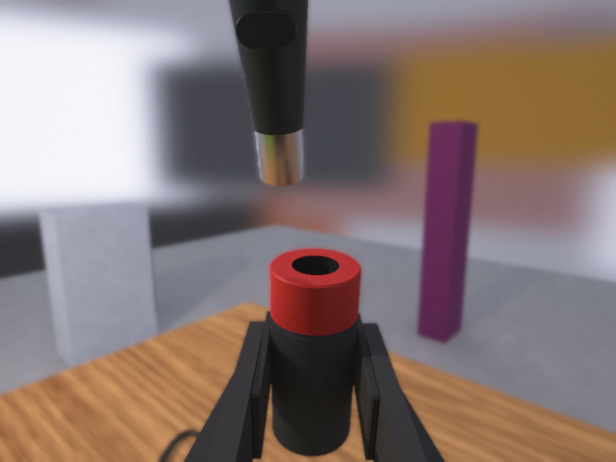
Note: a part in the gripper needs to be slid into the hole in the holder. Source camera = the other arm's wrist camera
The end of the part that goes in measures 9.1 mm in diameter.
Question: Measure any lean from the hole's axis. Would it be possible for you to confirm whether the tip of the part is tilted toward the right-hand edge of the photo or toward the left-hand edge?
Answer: It is tilted toward the right-hand edge.

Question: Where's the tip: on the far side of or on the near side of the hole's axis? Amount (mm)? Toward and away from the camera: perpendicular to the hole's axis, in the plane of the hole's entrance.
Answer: 0.4 mm to the far side

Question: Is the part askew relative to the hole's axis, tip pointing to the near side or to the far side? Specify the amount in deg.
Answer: 13.1° to the far side
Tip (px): (282, 176)
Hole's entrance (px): (315, 264)
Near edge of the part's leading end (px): (281, 185)
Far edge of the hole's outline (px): (314, 255)
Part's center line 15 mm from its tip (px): (276, 100)
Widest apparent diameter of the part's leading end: 43 px
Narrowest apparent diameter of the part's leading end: 18 px
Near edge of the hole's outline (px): (316, 275)
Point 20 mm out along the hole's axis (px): (318, 173)
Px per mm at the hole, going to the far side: 1.9
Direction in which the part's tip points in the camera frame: [0.04, 0.84, 0.54]
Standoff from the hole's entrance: 19.2 mm
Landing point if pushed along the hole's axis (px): (282, 263)
